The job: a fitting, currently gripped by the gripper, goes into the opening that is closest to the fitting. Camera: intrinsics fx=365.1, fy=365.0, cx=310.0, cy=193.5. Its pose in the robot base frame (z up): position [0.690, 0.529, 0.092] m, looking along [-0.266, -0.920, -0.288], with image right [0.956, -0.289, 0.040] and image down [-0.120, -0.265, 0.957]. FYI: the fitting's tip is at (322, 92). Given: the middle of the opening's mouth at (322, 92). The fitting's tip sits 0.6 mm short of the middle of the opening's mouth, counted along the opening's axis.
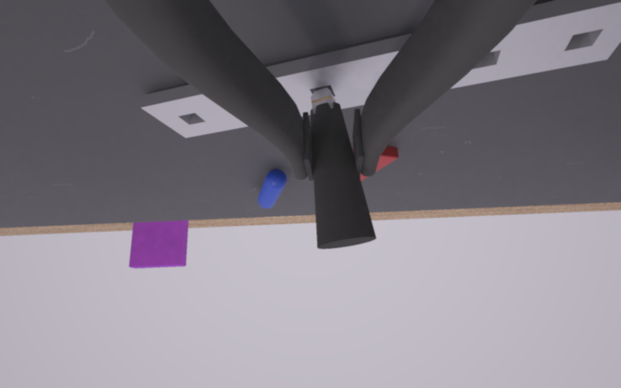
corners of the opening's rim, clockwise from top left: (309, 89), (330, 84), (335, 96), (315, 100)
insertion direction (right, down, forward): [-0.04, -0.96, 0.29]
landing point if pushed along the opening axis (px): (322, 91)
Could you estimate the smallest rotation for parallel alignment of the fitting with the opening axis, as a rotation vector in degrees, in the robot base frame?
[0, -5, 0]
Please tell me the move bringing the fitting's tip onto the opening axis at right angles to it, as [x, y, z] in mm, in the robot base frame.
[-0.1, -1.0, 0.0]
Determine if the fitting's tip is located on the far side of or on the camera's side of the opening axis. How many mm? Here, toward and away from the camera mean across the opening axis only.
camera's side, 1 mm
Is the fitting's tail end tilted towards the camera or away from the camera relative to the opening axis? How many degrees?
towards, 1.1 deg
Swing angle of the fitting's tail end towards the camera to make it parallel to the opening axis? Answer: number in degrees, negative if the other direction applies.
-1.1
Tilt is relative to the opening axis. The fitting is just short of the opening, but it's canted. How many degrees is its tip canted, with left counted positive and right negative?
+5.0°
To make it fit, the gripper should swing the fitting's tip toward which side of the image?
Right
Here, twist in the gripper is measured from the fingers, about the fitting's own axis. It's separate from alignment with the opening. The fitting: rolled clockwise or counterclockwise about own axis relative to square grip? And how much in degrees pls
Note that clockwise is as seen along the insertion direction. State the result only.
counterclockwise, 14.3 deg
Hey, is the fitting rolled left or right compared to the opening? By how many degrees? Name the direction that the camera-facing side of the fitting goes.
left, 1.9 deg
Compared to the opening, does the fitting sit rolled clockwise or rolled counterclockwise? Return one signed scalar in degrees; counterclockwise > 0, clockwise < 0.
1.9
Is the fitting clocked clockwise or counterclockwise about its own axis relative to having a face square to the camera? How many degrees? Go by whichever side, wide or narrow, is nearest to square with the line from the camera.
counterclockwise, 11.9 deg
